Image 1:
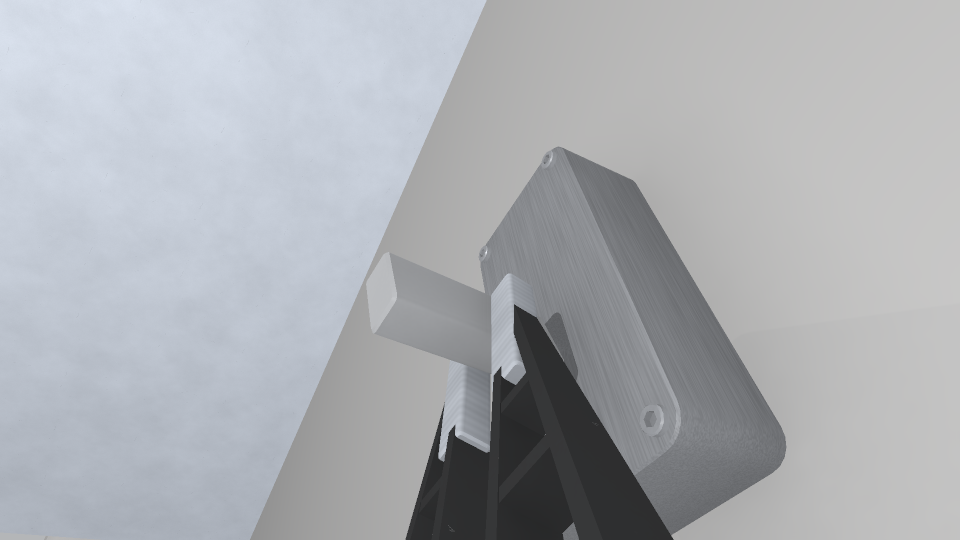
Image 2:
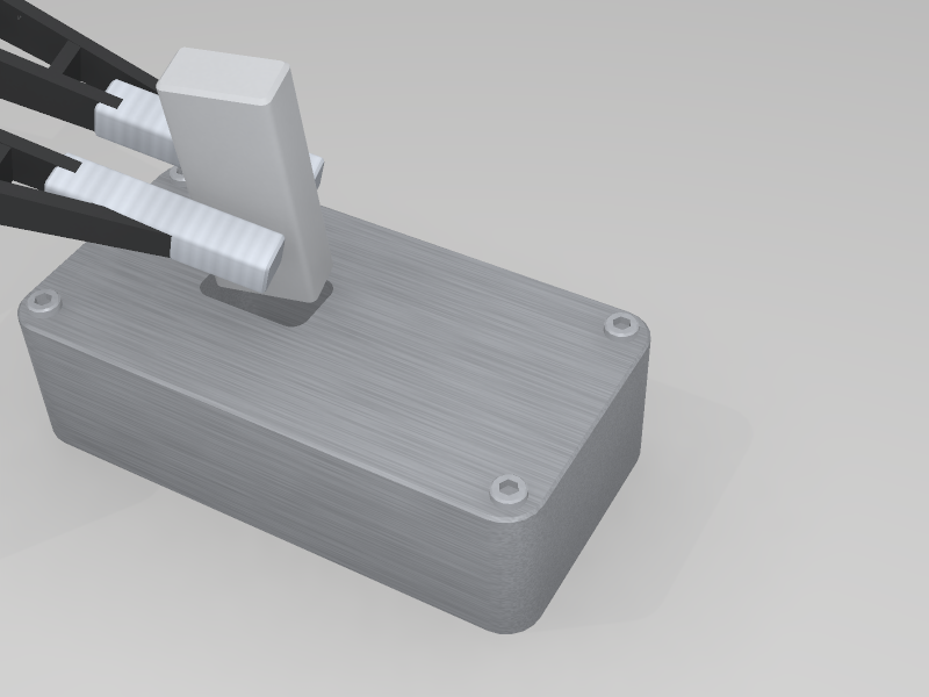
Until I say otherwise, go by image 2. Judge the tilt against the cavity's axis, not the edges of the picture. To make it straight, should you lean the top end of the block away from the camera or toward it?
away
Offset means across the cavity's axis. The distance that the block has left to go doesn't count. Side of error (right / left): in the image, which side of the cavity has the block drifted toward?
Right
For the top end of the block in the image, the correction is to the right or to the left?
right
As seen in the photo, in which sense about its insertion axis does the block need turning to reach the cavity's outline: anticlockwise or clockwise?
clockwise
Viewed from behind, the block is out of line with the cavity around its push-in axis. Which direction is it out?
Counterclockwise
